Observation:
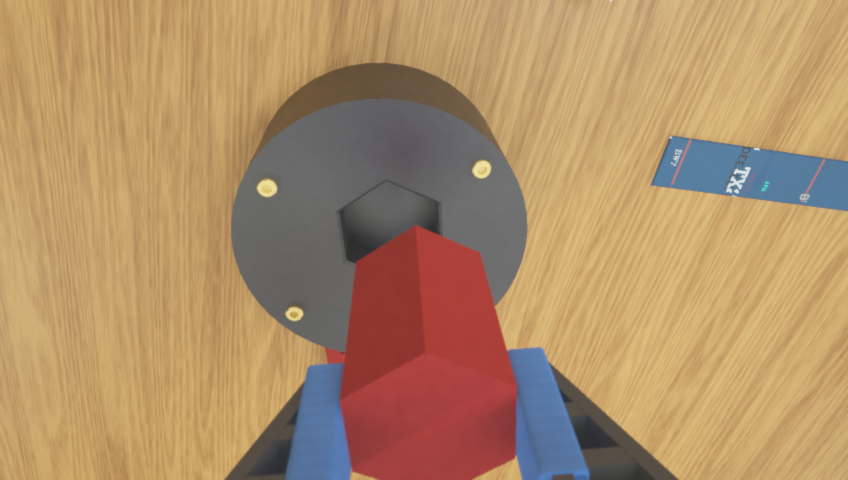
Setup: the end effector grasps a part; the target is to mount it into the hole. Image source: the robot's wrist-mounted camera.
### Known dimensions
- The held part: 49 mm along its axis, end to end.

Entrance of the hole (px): x=391, y=233
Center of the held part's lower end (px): x=420, y=287
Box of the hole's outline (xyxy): [339, 185, 440, 277]
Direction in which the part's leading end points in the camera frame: [-0.05, -0.46, 0.88]
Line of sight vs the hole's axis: 29 degrees
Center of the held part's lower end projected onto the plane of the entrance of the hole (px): x=410, y=212
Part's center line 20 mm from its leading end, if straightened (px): x=426, y=337
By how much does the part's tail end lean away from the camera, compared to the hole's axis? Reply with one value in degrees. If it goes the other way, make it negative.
-3
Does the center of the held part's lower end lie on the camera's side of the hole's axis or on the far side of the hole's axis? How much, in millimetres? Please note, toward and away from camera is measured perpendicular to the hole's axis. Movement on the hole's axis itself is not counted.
7.0 mm to the camera's side
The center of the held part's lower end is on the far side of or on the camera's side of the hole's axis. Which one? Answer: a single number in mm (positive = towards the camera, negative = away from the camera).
7.0
